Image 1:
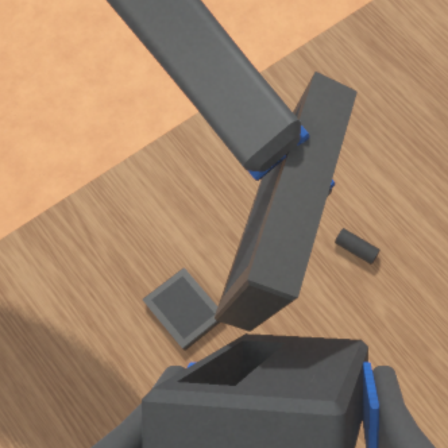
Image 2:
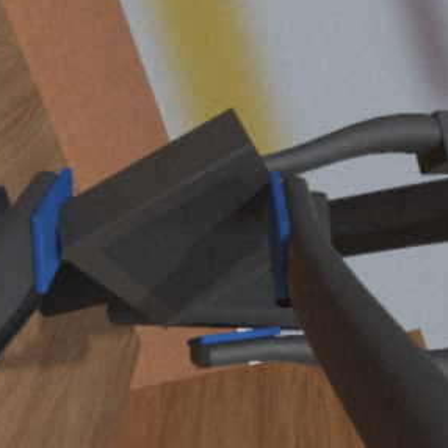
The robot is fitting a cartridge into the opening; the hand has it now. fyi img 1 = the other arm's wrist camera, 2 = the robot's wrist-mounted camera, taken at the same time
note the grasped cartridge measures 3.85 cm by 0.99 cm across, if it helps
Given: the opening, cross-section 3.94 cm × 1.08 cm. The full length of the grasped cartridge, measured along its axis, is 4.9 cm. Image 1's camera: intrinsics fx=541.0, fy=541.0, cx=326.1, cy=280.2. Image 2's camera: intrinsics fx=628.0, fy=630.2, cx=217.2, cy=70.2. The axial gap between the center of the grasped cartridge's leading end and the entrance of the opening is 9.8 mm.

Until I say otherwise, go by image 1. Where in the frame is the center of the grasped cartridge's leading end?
(249, 312)
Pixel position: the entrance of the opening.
(239, 359)
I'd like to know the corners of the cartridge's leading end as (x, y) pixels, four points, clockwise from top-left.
(249, 285), (292, 300), (249, 331), (216, 320)
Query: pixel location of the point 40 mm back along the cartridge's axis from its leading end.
(298, 155)
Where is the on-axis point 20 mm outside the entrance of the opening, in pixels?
(240, 264)
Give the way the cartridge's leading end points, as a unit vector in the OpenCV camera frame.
[-0.25, 0.91, -0.33]
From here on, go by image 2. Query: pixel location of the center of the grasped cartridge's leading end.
(230, 270)
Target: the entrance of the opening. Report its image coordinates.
(233, 282)
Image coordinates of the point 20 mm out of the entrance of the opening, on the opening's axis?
(247, 269)
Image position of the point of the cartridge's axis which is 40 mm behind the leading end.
(167, 198)
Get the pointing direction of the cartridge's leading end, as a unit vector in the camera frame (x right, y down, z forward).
[0.31, 0.58, 0.75]
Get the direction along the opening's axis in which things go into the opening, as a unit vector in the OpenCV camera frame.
[-0.13, 0.45, 0.88]
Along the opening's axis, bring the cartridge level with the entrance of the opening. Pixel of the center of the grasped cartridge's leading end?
(224, 277)
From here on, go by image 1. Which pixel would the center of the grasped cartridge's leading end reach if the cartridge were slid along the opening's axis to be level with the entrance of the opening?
(248, 357)
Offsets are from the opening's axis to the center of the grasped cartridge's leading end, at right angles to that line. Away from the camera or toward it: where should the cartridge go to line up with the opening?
Toward it
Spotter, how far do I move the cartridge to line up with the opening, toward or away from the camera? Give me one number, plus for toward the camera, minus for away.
+1.8 mm
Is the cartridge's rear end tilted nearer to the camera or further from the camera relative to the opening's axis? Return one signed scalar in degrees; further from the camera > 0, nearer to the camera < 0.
23
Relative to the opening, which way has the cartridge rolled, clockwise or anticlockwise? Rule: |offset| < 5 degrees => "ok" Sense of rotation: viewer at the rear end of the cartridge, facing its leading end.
Anticlockwise
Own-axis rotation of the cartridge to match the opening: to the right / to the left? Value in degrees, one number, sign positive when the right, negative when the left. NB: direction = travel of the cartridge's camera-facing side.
-26
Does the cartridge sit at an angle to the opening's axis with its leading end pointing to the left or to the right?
Left
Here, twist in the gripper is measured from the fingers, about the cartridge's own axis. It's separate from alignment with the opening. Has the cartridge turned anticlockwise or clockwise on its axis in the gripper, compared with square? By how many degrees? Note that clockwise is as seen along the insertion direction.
Anticlockwise, 25 degrees
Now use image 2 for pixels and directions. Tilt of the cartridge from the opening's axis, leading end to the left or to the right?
Right
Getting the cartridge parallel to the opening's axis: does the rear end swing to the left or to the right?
Right
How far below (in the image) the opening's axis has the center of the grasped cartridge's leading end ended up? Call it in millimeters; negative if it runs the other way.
-1.3
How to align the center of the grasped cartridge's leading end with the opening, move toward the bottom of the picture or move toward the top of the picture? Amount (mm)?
Down, 1.3 mm
